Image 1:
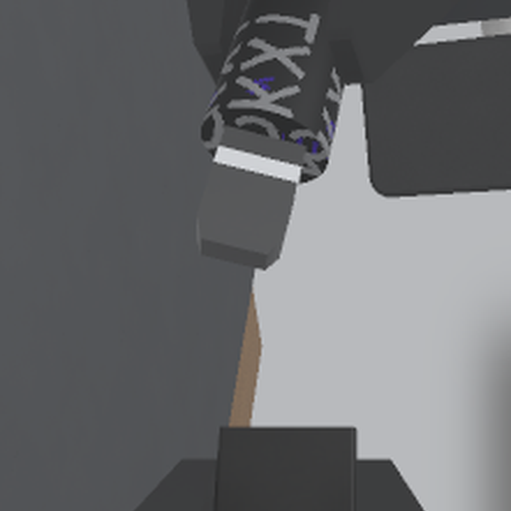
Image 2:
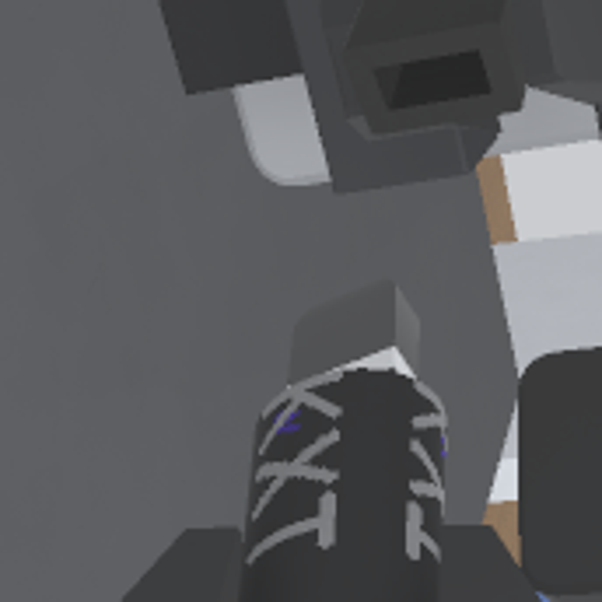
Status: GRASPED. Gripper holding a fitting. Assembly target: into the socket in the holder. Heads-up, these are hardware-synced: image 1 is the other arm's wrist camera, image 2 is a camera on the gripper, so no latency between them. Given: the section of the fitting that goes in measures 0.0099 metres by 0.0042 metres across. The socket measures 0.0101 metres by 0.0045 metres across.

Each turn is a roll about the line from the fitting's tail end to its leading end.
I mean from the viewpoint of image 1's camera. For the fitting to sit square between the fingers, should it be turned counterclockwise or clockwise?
counterclockwise
